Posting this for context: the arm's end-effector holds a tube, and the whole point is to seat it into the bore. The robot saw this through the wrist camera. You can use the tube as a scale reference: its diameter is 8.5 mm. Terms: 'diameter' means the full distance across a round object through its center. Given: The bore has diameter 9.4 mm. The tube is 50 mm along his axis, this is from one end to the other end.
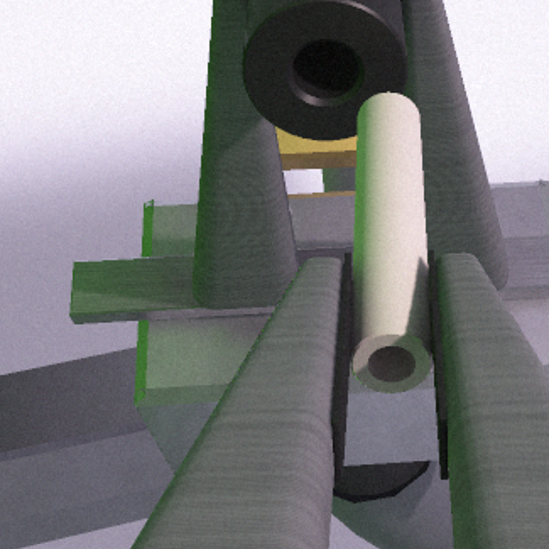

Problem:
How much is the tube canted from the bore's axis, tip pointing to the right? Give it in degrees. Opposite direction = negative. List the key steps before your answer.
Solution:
Tip at (388, 119)
30 mm back along its center line: (390, 249)
If it were straight, that would be at (400, 259)
The difference has a component of 9.8 px to the left
At about 8.59 px/mm, that's 9.8 / 8.59 = 1.1 mm
Its rear end leans asin(1.1 / 30) = 2° that way, so its tip points to the right
Answer: 2
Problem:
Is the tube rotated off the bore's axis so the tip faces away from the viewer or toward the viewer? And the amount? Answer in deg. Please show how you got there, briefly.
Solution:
Tip at (388, 119)
30 mm back along its center line: (390, 249)
If it were straight, that would be at (400, 259)
The difference has a component of 9.4 px toward the viewer
At about 6.66 px/mm, that's 9.4 / 6.66 = 1.4 mm
Its rear end leans asin(1.4 / 30) = 3° that way, so its tip points away from the viewer
Answer: away, 3°
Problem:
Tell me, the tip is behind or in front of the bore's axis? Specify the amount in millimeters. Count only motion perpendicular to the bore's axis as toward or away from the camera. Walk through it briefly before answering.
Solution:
Tip at (388, 119), bore at (325, 73)
Gap along the axis ≈ 9.3 mm
Pushed straight in, it lands at (385, 84)
Its miss has a component of 13.4 px away from the viewer
Scale that way ≈ 6.09 px/mm
Offset = 13.4 / 6.09 = 2.2 mm
Answer: behind, 2.2 mm
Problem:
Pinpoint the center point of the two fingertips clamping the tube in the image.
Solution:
(390, 276)
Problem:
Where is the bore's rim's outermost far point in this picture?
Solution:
(327, 101)
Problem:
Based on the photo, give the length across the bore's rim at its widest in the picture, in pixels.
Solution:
67 px
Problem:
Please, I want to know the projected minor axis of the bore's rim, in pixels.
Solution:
57 px
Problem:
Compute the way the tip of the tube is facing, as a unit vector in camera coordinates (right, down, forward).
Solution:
[-0.03, -0.56, 0.83]
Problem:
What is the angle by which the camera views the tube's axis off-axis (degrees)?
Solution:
30°
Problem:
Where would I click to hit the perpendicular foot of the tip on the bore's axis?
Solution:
(325, 108)
